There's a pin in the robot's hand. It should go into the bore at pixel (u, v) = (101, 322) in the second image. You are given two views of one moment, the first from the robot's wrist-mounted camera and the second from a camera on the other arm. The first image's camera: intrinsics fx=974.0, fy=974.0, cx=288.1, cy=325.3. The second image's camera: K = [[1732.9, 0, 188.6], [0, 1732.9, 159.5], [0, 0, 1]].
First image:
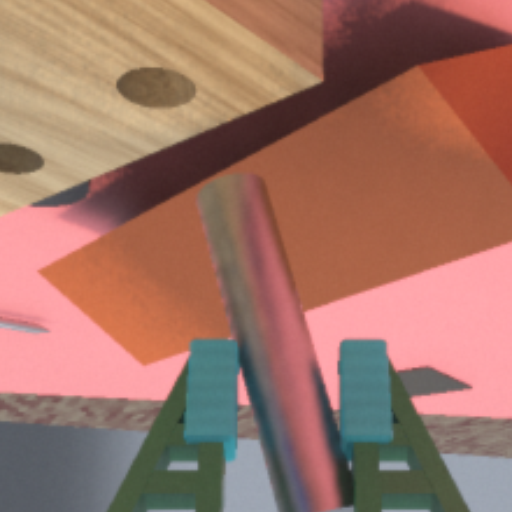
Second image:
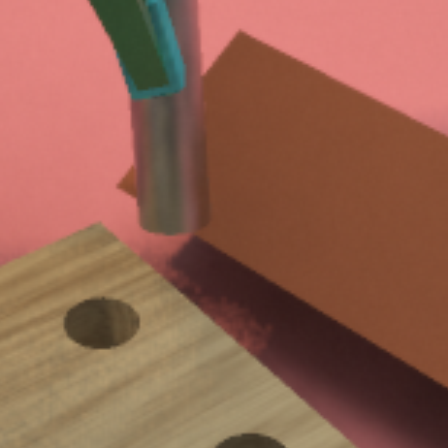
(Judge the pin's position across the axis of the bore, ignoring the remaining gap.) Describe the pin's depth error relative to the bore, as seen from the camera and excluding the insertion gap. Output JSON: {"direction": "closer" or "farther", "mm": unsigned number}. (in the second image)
{"direction": "farther", "mm": 9.1}
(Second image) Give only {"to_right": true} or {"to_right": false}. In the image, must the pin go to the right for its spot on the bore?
{"to_right": false}
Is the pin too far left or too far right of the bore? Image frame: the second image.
right
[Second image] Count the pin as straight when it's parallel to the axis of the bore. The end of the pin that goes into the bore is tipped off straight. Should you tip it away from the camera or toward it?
away
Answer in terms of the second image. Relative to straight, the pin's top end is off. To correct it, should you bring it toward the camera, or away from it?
toward
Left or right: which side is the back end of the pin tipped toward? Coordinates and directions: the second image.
Left
